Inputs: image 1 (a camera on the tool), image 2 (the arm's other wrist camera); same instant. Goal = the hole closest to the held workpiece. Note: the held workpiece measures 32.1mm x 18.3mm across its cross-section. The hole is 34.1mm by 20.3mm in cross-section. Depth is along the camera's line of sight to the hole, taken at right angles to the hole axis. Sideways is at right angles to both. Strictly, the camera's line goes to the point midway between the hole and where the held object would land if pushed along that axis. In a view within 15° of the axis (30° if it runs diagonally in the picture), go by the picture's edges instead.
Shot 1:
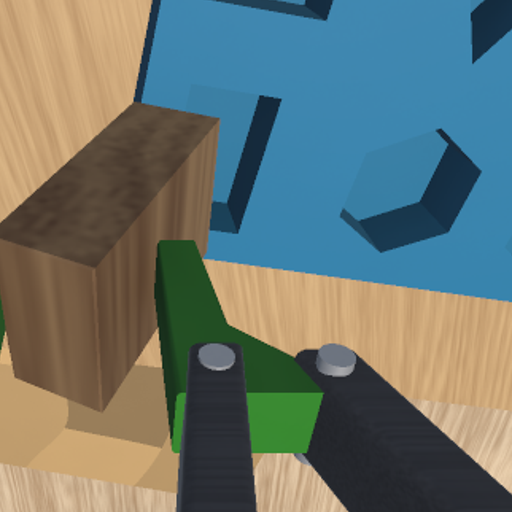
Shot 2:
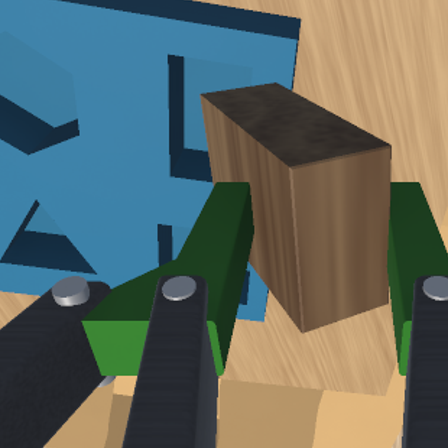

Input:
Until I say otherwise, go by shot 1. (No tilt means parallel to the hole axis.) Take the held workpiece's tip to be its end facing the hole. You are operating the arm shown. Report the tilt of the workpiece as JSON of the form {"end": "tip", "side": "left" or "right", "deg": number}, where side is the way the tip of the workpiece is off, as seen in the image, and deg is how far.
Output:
{"end": "tip", "side": "right", "deg": 28}

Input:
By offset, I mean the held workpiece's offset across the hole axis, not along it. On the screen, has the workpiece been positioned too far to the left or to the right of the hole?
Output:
It has been positioned too far to the left.

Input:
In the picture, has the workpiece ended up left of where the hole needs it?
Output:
Yes

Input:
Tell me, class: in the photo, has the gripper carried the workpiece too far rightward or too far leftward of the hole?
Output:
It has carried it too far leftward.

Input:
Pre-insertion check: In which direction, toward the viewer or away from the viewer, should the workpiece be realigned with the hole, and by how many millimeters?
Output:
Away from the viewer, 5 mm

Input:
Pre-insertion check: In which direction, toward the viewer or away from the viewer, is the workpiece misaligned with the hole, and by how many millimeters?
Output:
Toward the viewer, 5 mm

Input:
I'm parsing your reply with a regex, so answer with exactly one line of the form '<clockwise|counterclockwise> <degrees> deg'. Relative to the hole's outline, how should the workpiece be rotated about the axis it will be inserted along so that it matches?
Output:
clockwise 9 deg

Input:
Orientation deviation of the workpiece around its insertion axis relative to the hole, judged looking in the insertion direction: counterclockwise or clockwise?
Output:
counterclockwise
